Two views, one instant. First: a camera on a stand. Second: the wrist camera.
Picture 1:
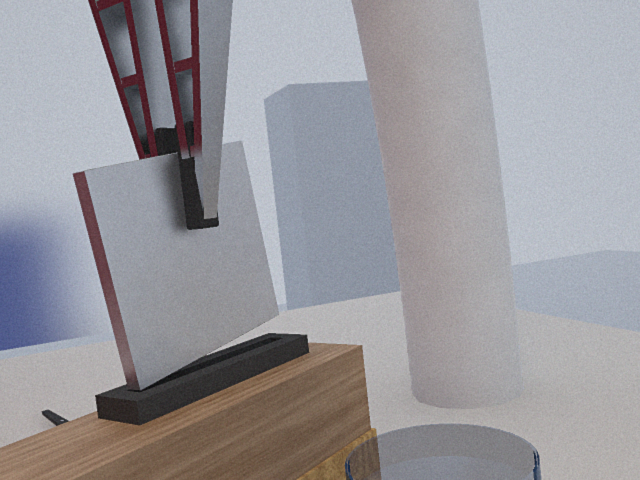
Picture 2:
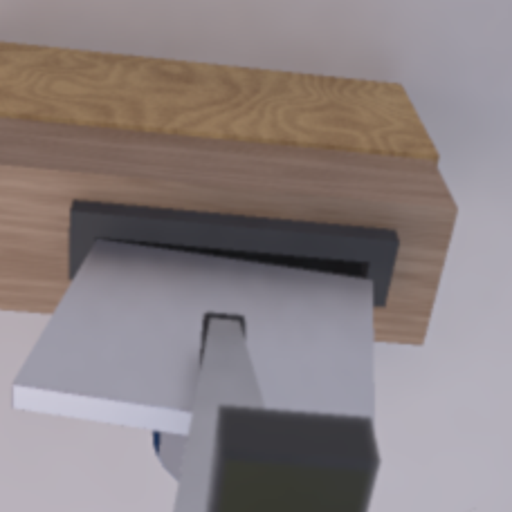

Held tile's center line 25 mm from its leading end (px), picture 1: [194, 273]
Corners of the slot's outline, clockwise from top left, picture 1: [126, 390], [270, 337], [283, 337], [139, 392]
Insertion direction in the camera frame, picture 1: [0.11, 0.99, 0.07]
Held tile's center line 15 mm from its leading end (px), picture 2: [225, 299]
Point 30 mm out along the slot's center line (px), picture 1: [202, 268]
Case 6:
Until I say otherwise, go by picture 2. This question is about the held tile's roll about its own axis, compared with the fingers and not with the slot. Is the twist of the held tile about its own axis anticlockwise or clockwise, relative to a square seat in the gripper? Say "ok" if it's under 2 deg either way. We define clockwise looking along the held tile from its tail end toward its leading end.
ok
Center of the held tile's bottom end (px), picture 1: [212, 348]
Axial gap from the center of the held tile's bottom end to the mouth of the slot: 4.3 mm
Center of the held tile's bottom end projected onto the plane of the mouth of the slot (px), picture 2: [232, 261]
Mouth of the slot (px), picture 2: [232, 261]
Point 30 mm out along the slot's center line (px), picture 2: [234, 326]
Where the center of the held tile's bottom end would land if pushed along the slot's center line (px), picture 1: [213, 361]
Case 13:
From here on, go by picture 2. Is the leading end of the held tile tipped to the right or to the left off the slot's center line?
Right
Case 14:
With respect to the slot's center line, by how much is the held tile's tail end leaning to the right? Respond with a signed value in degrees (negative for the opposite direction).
-7.2
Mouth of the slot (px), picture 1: [213, 361]
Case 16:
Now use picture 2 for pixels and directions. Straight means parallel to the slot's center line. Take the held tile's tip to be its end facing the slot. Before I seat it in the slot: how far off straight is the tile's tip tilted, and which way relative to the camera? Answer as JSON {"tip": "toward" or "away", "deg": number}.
{"tip": "away", "deg": 1.9}
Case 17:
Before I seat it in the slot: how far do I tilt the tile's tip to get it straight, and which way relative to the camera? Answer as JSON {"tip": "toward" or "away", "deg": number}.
{"tip": "toward", "deg": 1.9}
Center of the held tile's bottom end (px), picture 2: [233, 269]
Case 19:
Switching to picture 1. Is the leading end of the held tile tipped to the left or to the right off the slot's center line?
Right
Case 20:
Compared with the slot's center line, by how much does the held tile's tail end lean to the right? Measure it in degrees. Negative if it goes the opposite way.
-6.0
